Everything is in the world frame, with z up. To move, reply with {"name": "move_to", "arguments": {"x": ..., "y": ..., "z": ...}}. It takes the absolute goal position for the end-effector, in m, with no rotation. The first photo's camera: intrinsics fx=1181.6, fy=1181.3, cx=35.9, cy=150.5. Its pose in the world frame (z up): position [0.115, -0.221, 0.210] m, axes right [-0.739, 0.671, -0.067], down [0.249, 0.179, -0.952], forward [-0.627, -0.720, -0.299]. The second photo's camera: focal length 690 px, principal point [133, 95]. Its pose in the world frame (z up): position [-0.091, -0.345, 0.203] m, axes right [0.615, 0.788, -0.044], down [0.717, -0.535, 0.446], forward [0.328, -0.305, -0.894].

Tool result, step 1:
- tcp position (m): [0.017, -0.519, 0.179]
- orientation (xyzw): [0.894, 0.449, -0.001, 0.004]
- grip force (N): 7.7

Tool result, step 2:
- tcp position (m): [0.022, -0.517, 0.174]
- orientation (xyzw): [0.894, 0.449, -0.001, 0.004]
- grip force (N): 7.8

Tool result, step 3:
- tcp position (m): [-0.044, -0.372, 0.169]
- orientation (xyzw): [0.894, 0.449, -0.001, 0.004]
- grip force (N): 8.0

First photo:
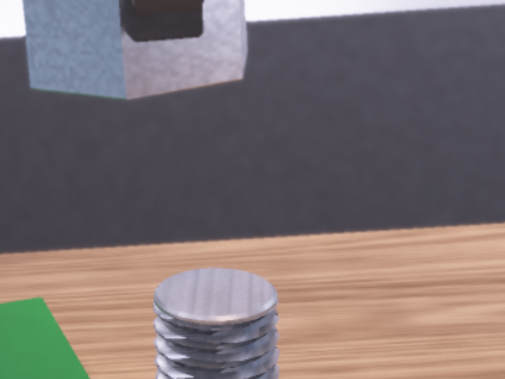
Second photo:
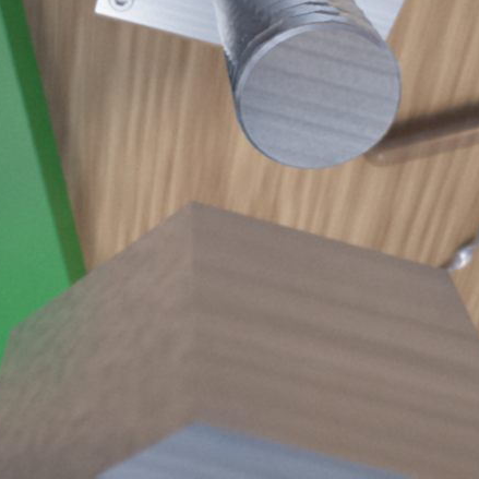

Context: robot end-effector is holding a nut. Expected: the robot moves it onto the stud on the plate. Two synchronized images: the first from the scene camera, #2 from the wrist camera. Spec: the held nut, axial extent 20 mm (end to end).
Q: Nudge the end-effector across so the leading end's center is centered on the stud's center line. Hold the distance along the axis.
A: {"name": "move_to", "arguments": {"x": -0.043, "y": -0.355, "z": 0.169}}
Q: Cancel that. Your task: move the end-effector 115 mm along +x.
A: {"name": "move_to", "arguments": {"x": 0.071, "y": -0.372, "z": 0.169}}
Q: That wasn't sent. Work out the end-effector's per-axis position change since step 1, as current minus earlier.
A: [-0.061, 0.147, -0.010]
